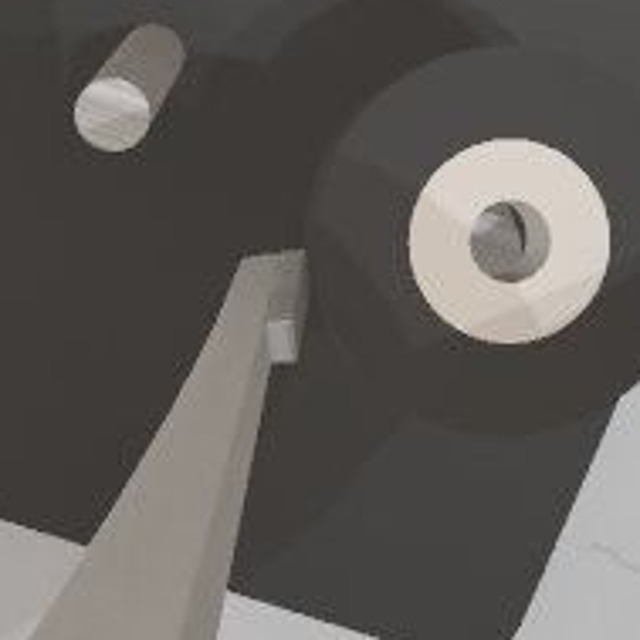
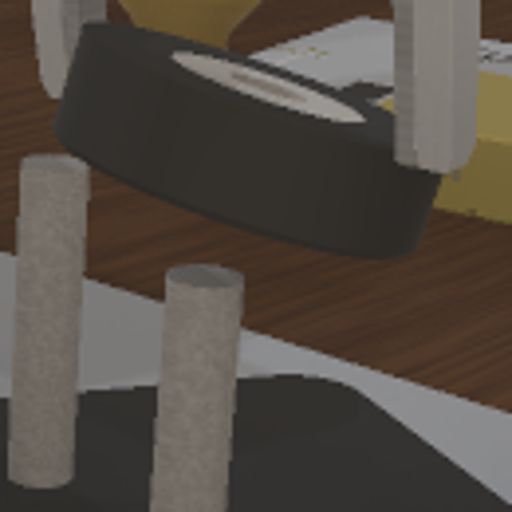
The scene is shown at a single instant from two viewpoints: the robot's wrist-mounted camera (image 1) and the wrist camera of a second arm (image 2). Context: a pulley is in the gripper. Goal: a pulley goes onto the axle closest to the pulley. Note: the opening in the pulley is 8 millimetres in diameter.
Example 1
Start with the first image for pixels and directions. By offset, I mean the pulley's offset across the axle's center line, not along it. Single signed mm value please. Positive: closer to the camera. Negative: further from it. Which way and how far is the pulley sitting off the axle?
3.5
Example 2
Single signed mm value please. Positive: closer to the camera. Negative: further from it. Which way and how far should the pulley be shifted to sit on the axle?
-3.5
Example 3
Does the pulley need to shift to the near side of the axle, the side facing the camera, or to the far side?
far
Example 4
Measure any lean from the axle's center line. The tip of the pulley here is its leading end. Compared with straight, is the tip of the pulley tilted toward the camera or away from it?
The tip is tilted 11° away from the camera.
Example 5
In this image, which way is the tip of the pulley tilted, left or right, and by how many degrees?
Left, 10 degrees
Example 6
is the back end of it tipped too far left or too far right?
right
